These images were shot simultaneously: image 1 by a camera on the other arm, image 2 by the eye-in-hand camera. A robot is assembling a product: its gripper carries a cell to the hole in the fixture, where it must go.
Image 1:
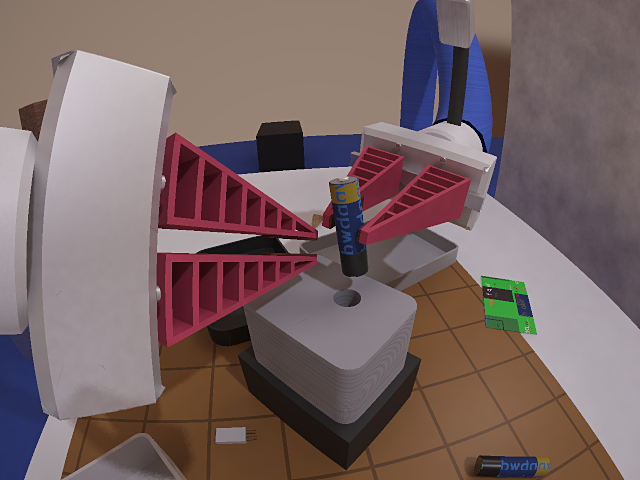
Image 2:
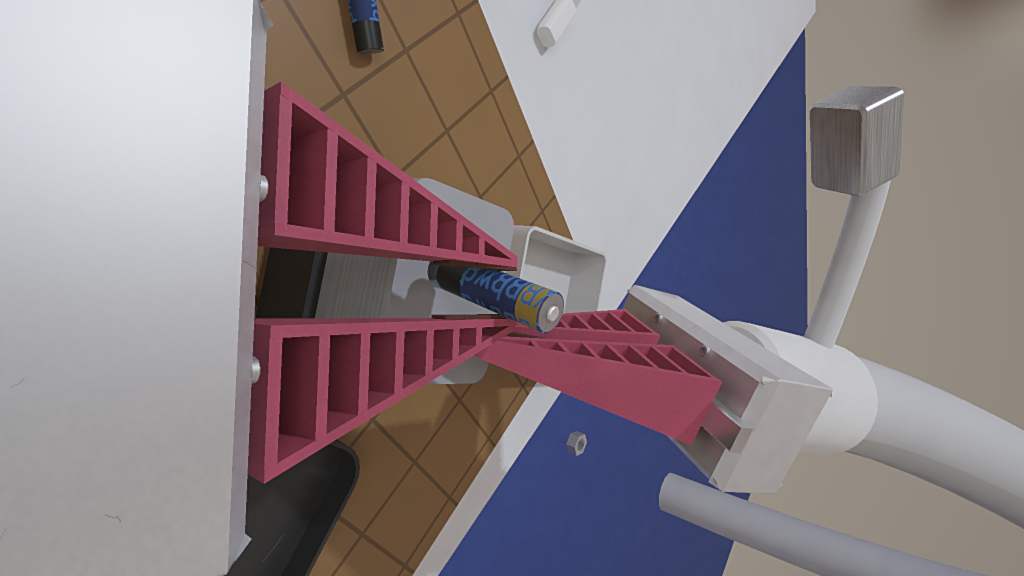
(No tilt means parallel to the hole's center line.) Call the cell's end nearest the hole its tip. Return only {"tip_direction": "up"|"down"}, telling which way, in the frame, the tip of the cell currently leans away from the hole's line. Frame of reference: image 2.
{"tip_direction": "up"}
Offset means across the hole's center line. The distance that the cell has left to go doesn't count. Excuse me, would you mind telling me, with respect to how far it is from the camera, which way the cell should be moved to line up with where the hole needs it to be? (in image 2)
Farther from the camera
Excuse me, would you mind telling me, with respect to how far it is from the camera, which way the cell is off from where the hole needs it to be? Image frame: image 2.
Too near the camera
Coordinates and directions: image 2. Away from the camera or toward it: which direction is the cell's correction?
Away from the camera.
